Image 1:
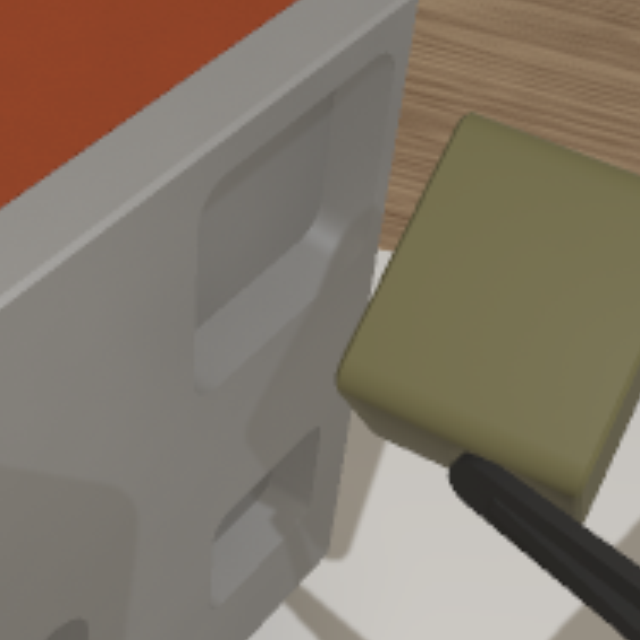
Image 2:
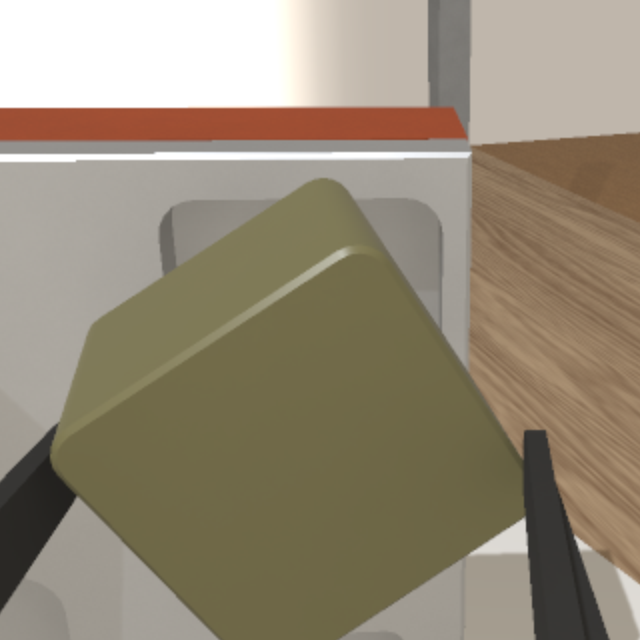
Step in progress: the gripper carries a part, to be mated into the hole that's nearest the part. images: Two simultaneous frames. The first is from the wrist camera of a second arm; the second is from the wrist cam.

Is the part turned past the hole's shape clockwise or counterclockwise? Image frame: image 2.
counterclockwise
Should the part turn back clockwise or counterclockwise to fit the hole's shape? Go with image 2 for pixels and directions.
clockwise
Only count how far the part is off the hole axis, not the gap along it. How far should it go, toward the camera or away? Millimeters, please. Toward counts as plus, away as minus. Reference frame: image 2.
-4.5 mm
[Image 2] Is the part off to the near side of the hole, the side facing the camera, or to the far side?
near
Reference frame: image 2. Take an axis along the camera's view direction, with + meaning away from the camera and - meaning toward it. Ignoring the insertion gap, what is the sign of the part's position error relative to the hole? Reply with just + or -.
-
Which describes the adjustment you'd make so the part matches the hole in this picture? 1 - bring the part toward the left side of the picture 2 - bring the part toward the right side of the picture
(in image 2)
2
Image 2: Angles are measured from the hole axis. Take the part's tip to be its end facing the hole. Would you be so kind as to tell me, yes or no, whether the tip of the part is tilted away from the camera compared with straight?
Yes
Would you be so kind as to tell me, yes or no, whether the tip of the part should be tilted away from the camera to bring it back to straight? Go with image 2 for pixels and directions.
No
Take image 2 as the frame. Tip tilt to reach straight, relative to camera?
3° toward the camera.
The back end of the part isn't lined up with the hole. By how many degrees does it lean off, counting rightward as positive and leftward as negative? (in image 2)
+9°
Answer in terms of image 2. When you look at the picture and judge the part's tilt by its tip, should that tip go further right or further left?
The tip should go further right.
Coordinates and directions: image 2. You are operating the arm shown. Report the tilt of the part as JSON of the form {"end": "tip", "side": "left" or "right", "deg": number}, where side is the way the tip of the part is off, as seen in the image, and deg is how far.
{"end": "tip", "side": "left", "deg": 9}
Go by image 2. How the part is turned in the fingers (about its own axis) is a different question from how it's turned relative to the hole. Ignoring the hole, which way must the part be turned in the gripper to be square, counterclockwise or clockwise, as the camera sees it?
It must be turned clockwise in the gripper.
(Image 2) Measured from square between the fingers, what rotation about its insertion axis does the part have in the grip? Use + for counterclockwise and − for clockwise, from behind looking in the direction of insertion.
31°
